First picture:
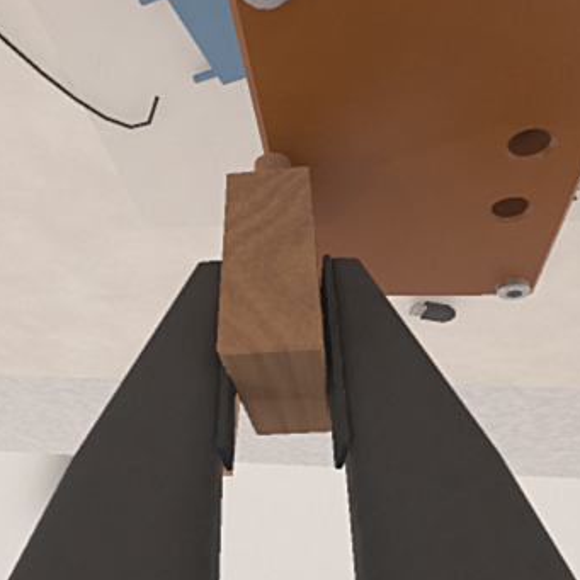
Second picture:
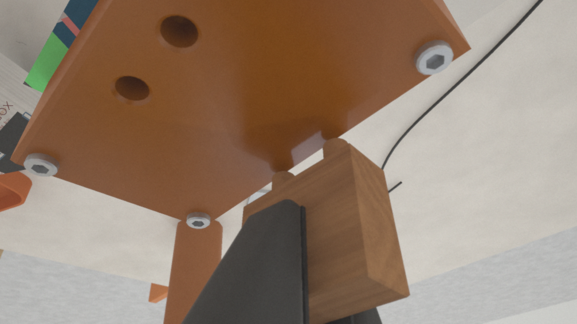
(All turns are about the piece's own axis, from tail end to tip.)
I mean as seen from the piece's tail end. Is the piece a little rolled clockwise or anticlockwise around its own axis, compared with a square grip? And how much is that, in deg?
anticlockwise, 5°
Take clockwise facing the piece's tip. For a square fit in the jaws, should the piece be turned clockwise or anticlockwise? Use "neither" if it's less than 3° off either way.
anticlockwise
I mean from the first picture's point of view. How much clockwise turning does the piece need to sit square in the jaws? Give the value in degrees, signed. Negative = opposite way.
+5
